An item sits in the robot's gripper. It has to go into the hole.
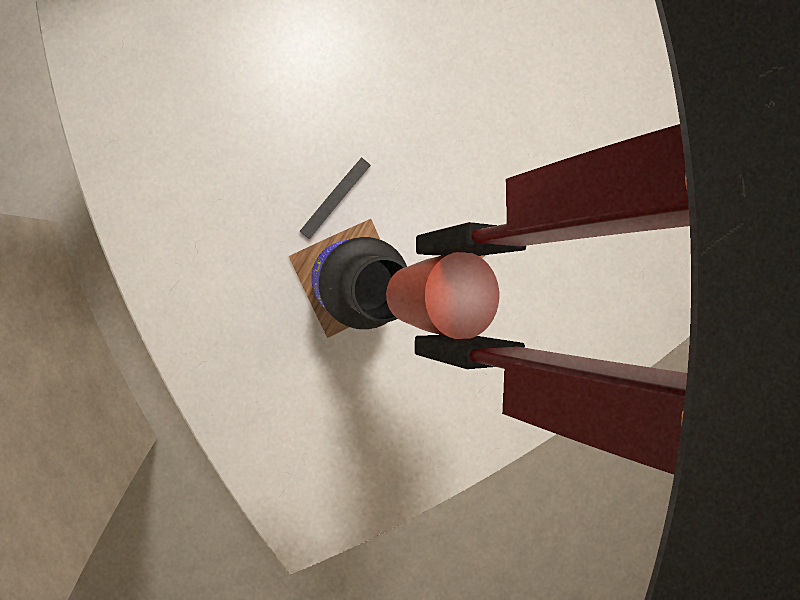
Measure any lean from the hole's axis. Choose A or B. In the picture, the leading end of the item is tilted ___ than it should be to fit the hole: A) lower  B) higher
A
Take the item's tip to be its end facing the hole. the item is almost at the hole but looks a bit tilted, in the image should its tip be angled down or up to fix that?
its tip should be angled up.
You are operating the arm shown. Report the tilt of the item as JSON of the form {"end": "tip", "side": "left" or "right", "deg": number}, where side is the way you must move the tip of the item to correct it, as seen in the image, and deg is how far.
{"end": "tip", "side": "right", "deg": 8.6}
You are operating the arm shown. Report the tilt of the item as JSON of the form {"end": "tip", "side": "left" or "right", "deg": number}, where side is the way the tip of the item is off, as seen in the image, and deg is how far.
{"end": "tip", "side": "left", "deg": 8.6}
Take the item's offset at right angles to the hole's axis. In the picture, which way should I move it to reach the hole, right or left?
left
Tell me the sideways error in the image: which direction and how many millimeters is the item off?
Right, 5.2 mm
